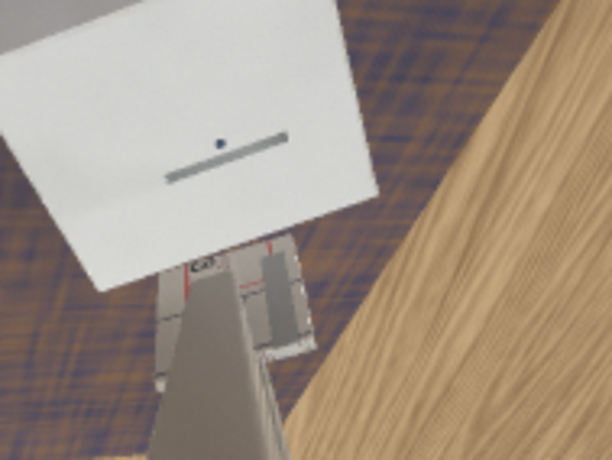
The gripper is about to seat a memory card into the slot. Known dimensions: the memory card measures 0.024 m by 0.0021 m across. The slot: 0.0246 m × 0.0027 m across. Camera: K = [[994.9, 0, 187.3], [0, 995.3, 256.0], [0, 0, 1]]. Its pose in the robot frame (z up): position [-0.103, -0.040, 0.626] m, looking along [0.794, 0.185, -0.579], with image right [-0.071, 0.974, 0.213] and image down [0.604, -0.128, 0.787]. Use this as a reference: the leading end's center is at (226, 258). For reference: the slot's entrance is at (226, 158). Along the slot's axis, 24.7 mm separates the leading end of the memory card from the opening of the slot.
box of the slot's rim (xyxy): [162, 131, 289, 184]
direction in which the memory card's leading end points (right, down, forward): [0.00, -0.49, 0.87]
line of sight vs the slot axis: 44°
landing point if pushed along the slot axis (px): (198, 162)
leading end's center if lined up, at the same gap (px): (256, 253)
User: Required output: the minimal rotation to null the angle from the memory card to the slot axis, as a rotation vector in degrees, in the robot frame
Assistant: [-11, 19, 0]
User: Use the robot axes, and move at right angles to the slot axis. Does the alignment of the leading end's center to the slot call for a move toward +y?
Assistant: yes
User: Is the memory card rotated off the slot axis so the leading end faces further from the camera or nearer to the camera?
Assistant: further
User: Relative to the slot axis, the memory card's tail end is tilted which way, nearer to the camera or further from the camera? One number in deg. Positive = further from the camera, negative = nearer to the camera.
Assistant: -21
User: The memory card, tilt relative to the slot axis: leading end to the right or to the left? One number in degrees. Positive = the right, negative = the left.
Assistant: +5
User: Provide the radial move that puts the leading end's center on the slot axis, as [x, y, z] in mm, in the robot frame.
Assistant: [-0.5, 5.3, 0.1]
